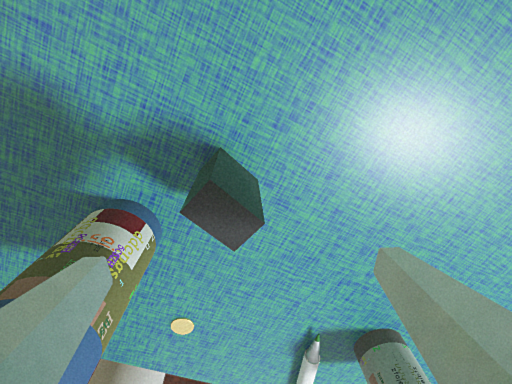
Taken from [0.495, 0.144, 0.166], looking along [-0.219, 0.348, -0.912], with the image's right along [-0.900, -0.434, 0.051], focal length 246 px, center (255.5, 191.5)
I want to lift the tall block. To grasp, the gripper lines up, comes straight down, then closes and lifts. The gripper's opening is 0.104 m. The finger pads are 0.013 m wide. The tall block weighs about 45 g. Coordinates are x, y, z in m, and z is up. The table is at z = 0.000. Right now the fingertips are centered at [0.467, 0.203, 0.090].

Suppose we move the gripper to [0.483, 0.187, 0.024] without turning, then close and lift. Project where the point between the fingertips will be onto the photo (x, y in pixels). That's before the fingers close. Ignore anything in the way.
[230, 161]

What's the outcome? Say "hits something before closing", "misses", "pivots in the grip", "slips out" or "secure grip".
slips out

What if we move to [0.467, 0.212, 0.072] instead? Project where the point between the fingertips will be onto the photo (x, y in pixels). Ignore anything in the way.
[237, 251]

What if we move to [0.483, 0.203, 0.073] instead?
[211, 227]
